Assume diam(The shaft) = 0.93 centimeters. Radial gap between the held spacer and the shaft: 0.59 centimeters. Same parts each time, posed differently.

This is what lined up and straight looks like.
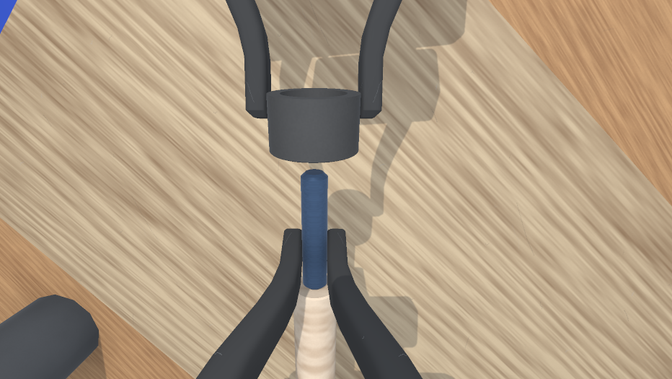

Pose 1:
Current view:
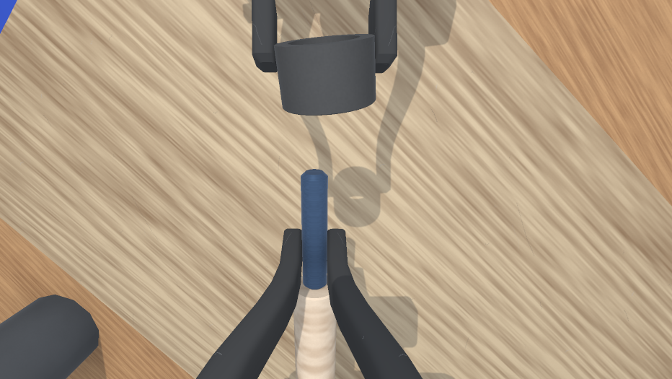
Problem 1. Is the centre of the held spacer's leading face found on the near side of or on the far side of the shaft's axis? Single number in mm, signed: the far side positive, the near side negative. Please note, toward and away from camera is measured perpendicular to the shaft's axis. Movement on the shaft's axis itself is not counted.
-0.1
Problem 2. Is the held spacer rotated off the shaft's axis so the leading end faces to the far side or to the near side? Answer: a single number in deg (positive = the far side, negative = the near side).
5
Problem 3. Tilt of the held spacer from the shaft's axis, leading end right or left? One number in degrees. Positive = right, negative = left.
5
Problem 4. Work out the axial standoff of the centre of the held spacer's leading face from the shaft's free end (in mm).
22.8 mm

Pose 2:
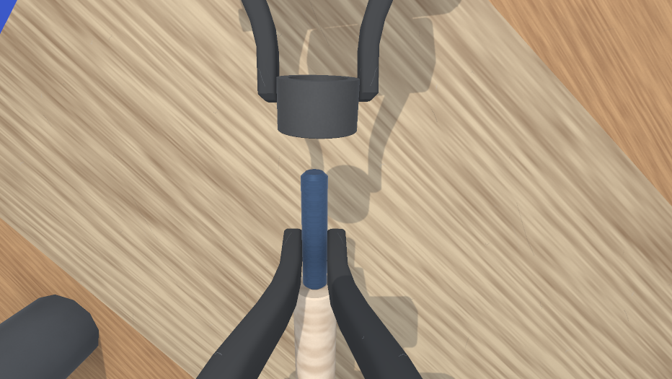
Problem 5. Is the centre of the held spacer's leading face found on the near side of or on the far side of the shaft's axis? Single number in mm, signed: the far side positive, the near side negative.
16.8
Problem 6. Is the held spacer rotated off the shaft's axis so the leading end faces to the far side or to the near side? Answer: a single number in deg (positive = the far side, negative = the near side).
0
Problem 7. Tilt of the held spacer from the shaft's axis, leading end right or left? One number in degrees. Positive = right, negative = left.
-1
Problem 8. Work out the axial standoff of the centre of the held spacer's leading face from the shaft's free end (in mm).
10.7 mm

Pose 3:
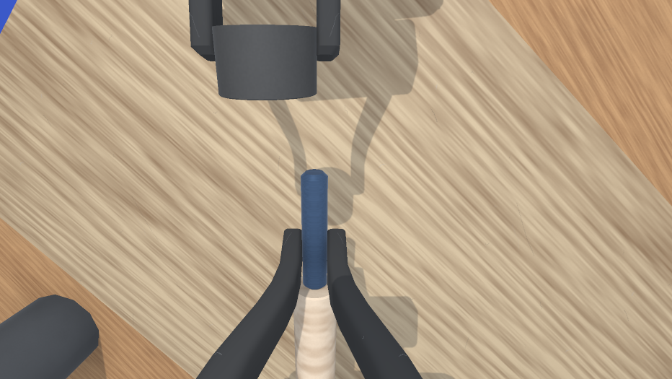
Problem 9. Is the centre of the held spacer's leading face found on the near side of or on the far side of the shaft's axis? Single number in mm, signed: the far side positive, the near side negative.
-2.2
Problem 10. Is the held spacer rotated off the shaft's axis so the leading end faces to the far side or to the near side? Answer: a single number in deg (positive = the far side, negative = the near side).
0
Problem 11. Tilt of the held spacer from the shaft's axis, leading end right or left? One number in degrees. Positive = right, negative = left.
0
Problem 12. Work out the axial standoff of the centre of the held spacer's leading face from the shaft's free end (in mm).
25.8 mm

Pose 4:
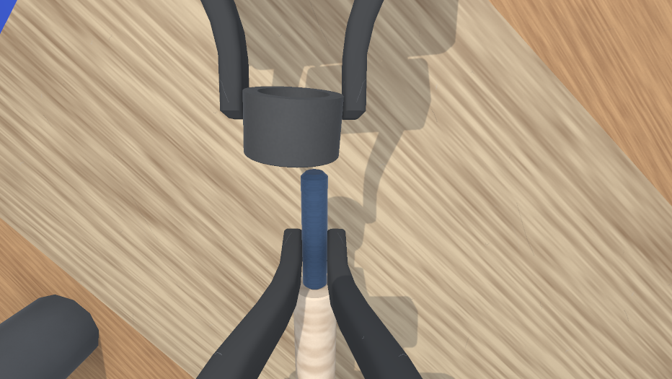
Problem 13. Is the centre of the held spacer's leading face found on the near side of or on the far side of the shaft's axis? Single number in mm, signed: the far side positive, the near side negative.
-6.9
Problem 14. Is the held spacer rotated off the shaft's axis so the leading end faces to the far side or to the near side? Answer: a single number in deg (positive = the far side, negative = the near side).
0
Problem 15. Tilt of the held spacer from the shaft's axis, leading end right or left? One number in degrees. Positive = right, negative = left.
-4
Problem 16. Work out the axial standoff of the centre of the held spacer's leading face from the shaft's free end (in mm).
8.6 mm

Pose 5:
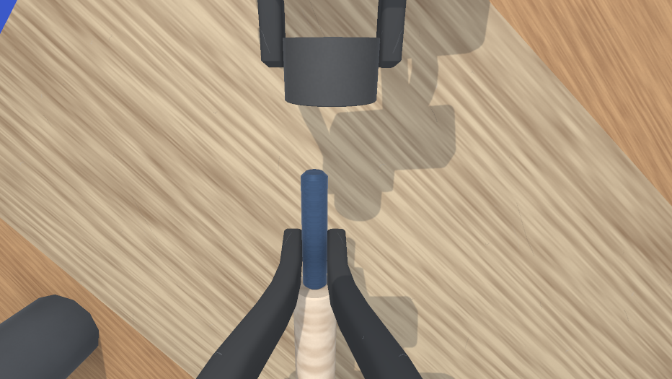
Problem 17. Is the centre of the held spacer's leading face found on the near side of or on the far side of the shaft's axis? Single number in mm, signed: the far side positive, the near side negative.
3.0
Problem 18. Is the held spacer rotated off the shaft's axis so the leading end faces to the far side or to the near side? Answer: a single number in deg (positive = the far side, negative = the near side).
0
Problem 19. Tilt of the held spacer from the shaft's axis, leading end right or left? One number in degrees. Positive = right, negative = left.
0
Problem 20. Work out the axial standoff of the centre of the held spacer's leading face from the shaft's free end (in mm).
23.2 mm

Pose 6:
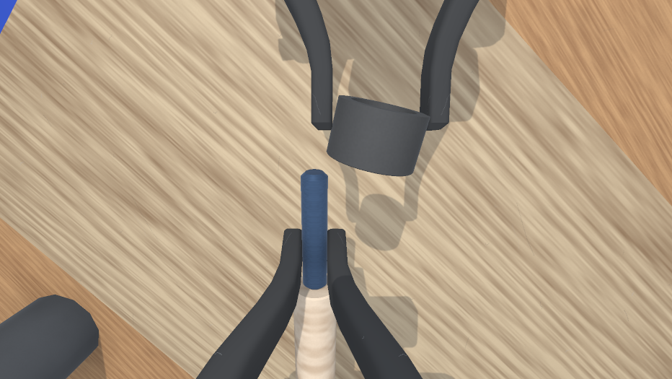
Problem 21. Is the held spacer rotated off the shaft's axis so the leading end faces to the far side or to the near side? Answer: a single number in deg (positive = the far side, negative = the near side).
-3
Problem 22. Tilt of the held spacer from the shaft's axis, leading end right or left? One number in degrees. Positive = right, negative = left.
-12
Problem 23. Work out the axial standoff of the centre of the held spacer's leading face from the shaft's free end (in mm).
4.1 mm

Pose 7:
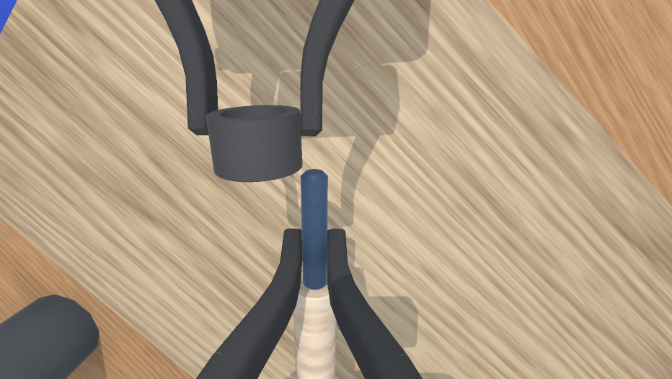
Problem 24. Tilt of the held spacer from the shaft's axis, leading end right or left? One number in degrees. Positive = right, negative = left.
2
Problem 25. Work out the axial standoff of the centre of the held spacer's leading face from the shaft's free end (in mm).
1.7 mm
